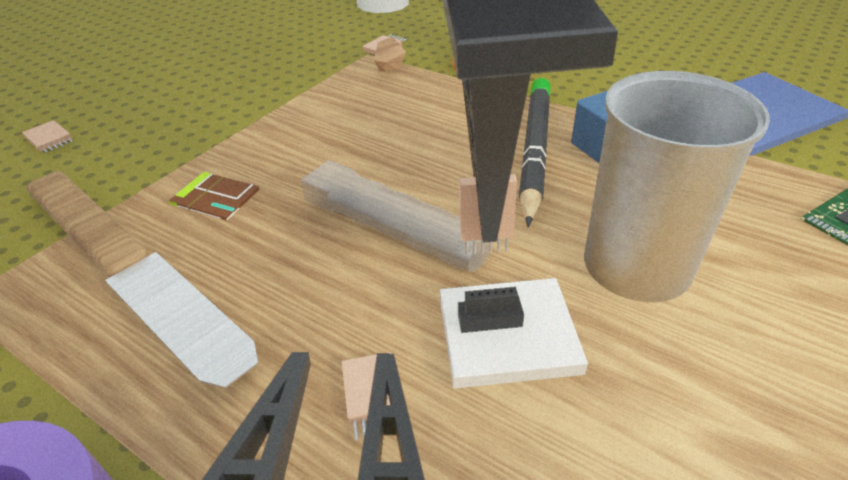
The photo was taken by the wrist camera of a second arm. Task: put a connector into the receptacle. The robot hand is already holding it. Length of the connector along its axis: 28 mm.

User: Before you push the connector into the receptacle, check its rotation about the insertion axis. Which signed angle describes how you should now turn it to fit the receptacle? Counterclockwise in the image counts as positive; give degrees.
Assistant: +3°
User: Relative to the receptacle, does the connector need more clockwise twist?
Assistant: No.
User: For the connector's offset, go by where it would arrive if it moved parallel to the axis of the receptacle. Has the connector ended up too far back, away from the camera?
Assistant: Yes
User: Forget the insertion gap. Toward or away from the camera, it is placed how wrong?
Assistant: Too far away from the camera
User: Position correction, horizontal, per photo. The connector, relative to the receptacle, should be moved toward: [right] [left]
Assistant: Right
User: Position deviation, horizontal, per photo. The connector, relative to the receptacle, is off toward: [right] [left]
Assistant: Left
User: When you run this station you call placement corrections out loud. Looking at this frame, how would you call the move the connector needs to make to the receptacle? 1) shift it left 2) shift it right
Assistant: 2
